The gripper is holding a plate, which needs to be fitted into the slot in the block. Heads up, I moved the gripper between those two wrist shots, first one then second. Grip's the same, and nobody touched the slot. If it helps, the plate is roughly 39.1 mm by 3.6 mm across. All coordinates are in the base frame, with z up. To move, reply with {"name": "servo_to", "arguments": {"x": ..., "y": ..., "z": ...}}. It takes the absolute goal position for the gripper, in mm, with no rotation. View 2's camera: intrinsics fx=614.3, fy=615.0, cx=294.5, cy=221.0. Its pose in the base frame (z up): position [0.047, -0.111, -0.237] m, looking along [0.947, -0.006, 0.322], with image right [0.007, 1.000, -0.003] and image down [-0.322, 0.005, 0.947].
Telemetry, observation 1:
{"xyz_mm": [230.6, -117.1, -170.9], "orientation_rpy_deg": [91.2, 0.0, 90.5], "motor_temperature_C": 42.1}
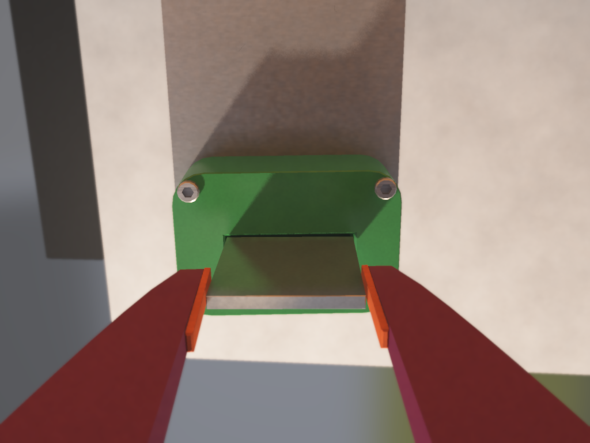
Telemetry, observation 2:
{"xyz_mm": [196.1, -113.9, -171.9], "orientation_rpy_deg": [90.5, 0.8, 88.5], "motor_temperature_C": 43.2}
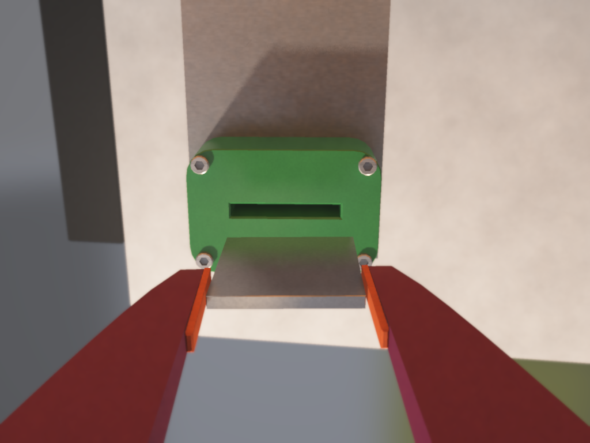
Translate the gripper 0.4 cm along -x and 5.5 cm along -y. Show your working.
Now at [196.1, -113.9, -171.9]
Move by [-4.0, -55.0, 0.0]
x: 196.1 - 4.0 = 192.1
y: -113.9 - 55.0 = -168.9
z: -171.9 + 0.0 = -171.9
So: {"name": "servo_to", "arguments": {"x": 192.1, "y": -168.9, "z": -171.9}}
